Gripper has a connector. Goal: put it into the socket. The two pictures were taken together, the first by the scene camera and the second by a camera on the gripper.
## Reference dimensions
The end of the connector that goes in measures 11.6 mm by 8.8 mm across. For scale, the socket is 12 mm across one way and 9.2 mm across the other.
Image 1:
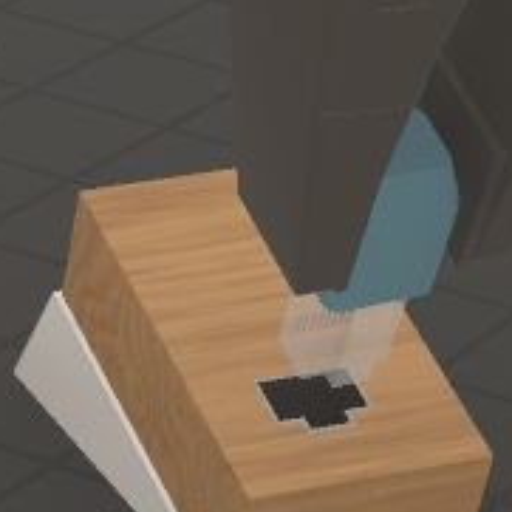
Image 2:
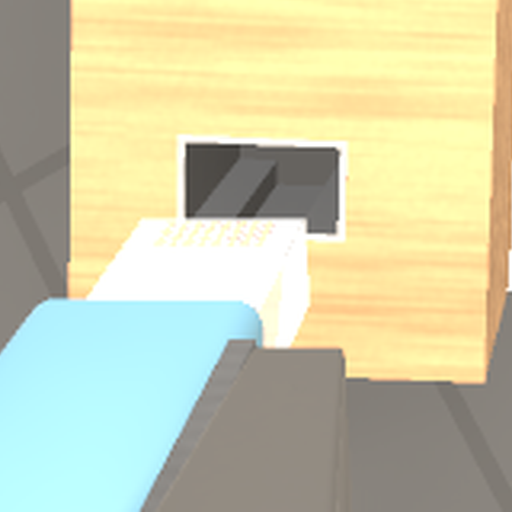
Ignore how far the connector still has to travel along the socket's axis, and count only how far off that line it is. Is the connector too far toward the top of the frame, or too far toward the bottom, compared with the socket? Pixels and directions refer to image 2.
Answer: Too far toward the bottom
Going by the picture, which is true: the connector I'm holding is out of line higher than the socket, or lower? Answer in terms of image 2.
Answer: lower
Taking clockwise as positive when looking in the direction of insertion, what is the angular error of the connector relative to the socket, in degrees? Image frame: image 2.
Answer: -2.7°
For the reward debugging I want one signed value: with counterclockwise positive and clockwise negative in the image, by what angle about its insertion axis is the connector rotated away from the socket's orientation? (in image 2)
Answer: 2.7°
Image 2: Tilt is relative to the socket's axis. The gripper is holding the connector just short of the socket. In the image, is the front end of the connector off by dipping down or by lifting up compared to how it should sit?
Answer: up
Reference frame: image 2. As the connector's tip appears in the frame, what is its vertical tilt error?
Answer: Tip tilted up
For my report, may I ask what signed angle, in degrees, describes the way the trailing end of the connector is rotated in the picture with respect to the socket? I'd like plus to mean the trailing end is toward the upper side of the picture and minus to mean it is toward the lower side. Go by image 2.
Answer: -6.1°
